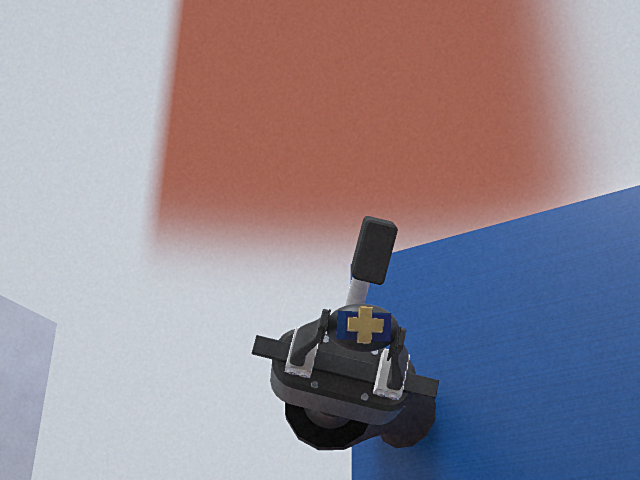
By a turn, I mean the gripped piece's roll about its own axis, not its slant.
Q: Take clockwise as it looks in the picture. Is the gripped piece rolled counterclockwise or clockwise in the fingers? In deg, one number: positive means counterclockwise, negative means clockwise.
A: +11
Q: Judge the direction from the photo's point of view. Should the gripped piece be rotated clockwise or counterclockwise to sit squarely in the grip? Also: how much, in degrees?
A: 11 degrees clockwise
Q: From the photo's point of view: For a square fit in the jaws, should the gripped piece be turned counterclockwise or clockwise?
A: Clockwise
